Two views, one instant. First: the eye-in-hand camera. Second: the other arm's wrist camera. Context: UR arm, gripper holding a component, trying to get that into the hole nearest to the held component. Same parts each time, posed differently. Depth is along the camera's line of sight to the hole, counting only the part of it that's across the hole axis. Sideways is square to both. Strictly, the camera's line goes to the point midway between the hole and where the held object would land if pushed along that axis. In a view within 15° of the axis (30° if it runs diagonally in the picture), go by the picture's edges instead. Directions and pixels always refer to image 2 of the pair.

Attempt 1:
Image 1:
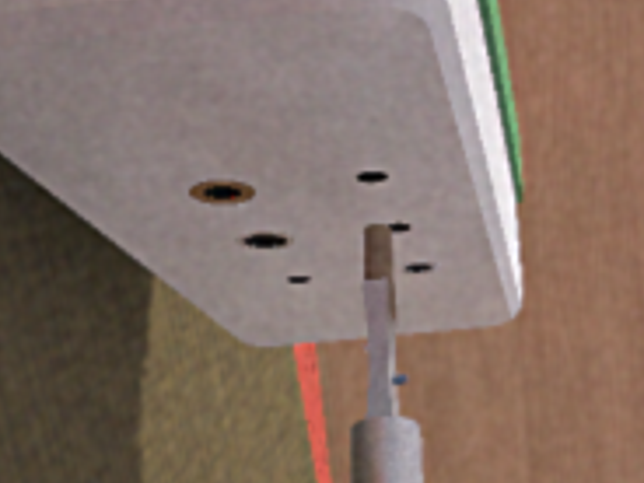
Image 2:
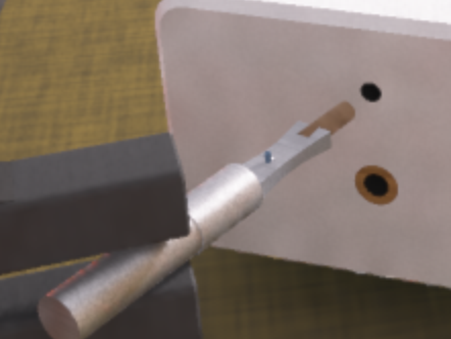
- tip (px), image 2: [347, 110]
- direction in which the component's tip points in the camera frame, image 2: [0.53, -0.35, 0.78]

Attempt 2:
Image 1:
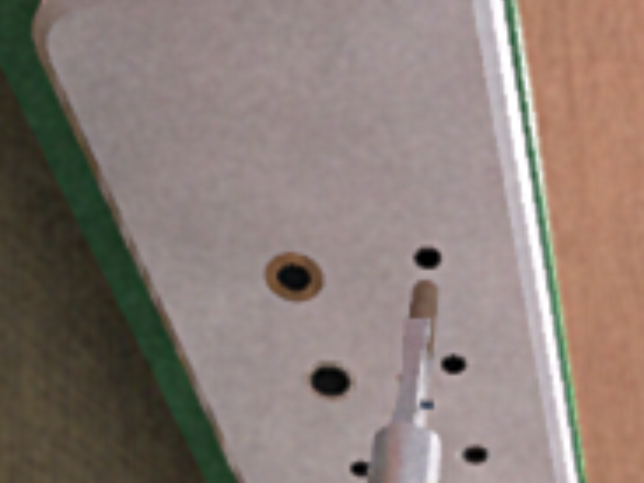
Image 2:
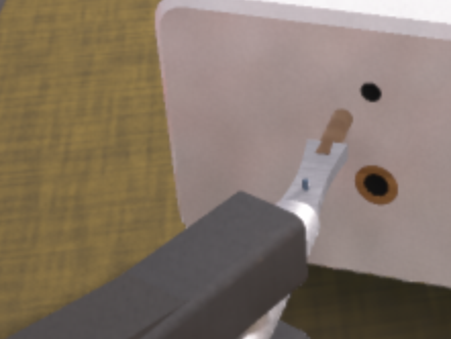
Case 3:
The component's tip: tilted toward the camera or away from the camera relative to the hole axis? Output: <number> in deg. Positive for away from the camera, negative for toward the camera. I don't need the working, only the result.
-1
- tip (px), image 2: [342, 117]
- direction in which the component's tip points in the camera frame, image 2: [0.19, -0.48, 0.86]

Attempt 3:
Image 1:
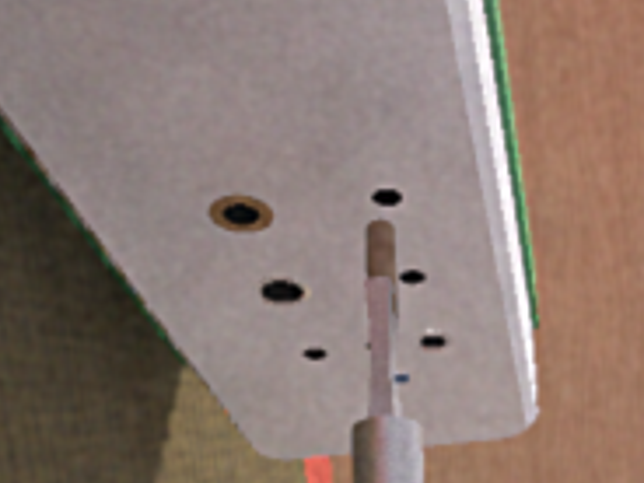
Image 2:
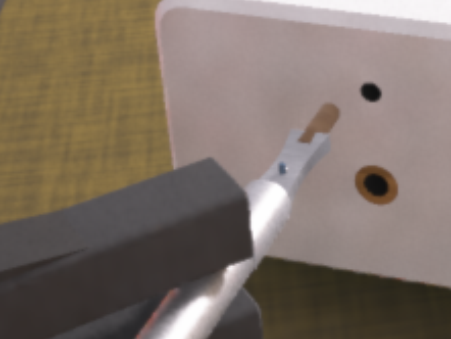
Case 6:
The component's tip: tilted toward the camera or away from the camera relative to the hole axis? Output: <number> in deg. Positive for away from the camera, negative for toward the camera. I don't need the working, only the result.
0
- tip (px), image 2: [330, 111]
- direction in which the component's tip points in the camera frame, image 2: [0.27, -0.41, 0.87]

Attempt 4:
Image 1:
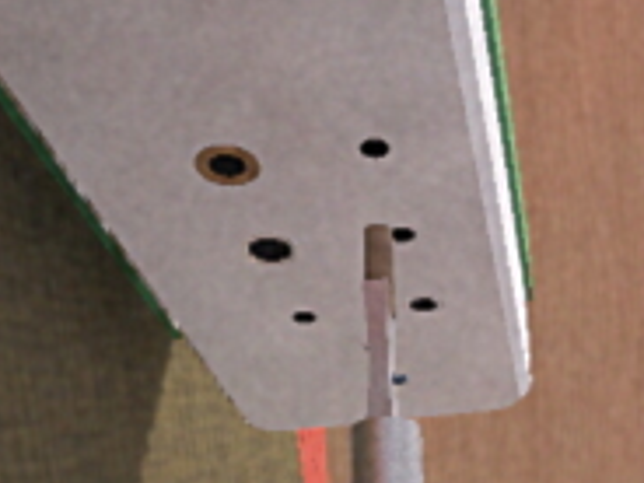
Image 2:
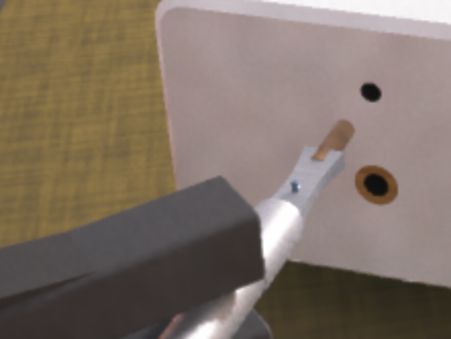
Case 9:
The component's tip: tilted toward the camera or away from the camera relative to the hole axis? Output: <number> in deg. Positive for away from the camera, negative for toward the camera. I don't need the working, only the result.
0
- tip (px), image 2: [345, 128]
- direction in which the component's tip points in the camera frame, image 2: [0.28, -0.40, 0.87]

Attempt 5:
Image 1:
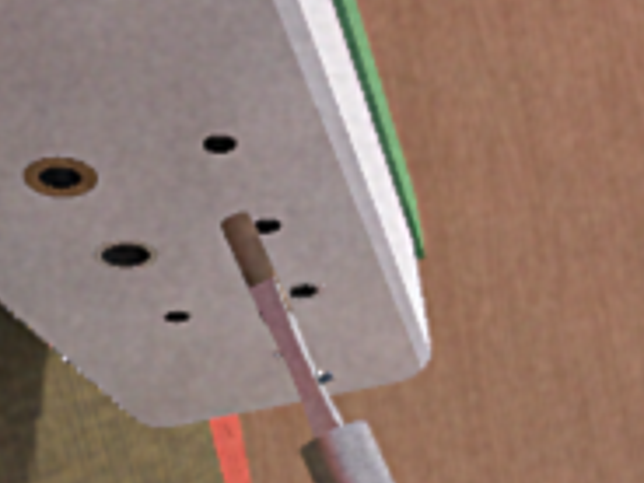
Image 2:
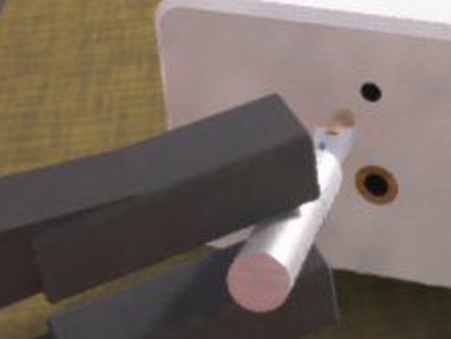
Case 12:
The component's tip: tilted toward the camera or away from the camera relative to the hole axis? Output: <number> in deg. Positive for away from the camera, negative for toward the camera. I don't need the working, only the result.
18
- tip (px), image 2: [344, 118]
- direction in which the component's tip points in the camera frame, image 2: [0.07, -0.19, 0.98]
